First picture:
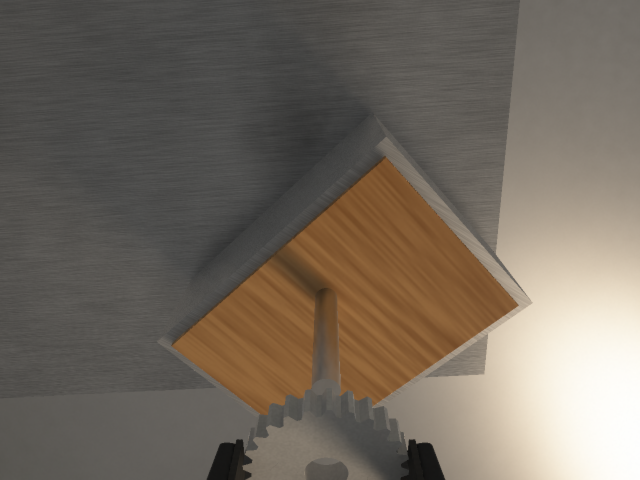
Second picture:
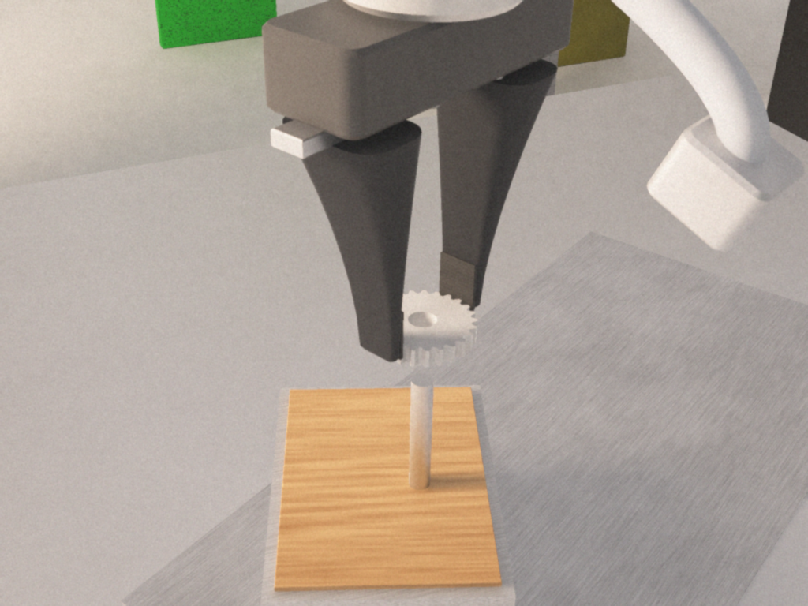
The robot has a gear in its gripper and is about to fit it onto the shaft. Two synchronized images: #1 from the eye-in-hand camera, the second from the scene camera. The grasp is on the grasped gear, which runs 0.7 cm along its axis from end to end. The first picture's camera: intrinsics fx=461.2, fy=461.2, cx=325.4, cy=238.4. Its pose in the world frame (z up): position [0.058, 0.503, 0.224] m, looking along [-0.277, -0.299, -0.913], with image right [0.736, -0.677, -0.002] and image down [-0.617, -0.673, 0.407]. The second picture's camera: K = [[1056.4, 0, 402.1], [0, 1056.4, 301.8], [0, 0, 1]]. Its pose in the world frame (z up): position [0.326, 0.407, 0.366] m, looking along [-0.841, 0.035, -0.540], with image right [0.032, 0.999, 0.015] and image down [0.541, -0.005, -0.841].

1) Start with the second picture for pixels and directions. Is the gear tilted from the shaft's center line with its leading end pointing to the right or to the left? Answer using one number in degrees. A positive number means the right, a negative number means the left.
-0.1

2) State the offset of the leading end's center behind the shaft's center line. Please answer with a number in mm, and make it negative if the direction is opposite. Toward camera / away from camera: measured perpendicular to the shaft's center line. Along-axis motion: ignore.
0.5

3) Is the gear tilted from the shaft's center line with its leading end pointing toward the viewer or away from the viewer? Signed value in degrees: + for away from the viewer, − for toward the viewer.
-0.2

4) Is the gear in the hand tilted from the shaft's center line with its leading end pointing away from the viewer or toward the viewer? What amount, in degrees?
0.2° toward
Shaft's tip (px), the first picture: (326, 390)
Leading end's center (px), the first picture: (326, 449)
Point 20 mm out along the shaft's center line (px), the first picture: (325, 443)
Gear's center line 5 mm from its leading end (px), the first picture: (326, 466)
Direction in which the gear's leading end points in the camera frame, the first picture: [0.01, -0.41, 0.91]
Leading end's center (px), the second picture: (421, 335)
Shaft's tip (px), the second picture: (422, 380)
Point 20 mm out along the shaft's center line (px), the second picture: (423, 338)
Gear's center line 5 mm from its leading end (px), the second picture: (422, 324)
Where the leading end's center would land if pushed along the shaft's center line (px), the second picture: (420, 379)
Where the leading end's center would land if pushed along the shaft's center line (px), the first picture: (326, 392)

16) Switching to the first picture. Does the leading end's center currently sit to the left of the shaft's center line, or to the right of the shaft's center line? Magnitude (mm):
0.1 mm right
